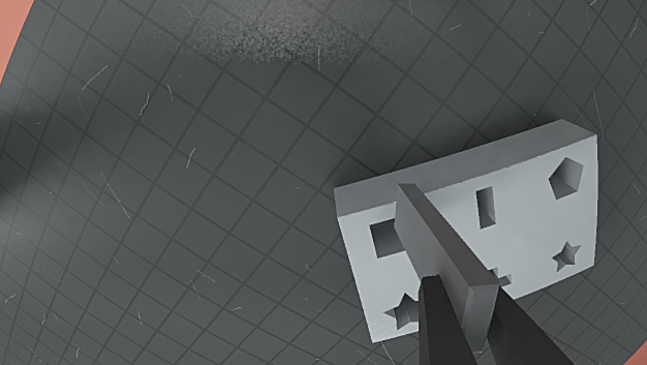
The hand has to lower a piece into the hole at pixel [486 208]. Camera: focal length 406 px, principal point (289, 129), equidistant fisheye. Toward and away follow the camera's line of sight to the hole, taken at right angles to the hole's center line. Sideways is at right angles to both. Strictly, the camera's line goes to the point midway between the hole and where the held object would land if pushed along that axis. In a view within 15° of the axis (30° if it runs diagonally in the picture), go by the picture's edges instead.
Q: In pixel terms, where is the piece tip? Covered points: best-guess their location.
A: (404, 205)
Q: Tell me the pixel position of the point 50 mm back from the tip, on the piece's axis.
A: (432, 250)
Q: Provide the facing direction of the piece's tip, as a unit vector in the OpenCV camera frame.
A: [0.07, -0.13, 0.99]
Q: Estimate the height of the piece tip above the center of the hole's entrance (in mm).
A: 1.3 mm
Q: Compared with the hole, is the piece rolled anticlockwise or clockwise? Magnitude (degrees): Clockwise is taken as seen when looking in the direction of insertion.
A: clockwise, 17 degrees
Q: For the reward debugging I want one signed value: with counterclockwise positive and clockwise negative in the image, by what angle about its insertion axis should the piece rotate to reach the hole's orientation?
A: 17°
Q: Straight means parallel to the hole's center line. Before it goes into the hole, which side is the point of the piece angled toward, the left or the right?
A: It's angled toward the left.
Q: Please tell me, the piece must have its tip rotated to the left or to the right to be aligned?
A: To the right.
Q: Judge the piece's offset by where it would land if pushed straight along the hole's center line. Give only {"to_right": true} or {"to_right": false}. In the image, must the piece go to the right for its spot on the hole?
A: {"to_right": true}
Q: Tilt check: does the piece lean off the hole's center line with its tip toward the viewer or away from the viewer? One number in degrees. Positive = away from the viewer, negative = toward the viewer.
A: 6
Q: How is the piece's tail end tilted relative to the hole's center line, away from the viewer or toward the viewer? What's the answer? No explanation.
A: toward
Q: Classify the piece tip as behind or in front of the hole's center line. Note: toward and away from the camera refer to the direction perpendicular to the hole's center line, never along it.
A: in front
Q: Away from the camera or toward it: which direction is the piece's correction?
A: Away from the camera.
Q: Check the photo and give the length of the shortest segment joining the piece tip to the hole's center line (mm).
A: 42.9 mm
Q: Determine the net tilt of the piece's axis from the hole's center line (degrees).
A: 7 degrees
